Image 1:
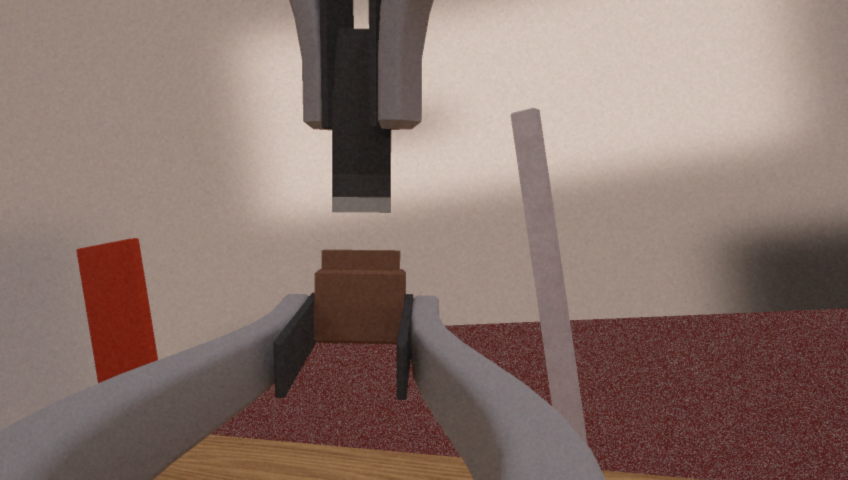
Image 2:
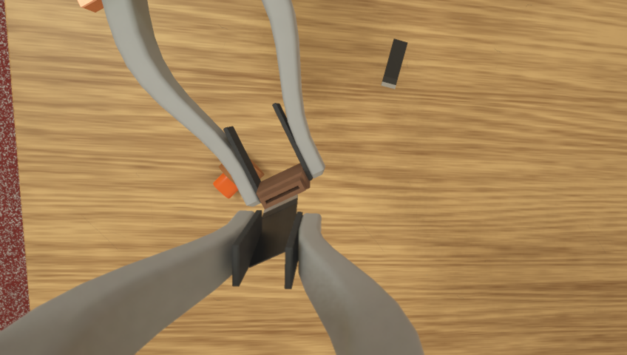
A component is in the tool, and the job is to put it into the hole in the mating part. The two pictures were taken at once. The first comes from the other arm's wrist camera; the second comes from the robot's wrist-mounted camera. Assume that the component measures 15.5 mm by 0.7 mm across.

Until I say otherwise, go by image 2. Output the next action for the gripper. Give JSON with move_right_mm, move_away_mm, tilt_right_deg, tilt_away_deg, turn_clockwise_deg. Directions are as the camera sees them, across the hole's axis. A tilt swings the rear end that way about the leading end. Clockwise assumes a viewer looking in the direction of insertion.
{"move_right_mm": -0.1, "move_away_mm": 0.1, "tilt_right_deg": 0, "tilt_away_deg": 0, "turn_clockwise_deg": 0}
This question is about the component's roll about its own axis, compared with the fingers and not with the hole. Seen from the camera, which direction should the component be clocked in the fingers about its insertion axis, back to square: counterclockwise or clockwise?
clockwise
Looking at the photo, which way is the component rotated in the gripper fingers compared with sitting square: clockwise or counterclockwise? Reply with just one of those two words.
counterclockwise
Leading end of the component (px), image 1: [361, 212]
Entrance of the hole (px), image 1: [361, 250]
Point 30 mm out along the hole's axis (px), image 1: [362, 135]
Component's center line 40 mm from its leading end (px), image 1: [362, 59]
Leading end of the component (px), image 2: [281, 202]
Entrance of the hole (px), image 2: [282, 195]
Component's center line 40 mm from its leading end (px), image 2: [273, 246]
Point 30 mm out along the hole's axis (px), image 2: [277, 222]
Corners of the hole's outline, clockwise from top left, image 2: [265, 201], [298, 185], [299, 188], [266, 204]
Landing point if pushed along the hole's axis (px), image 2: [282, 194]
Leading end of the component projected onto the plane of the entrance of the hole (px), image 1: [361, 250]
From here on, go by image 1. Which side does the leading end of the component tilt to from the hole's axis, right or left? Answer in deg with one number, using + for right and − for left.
0
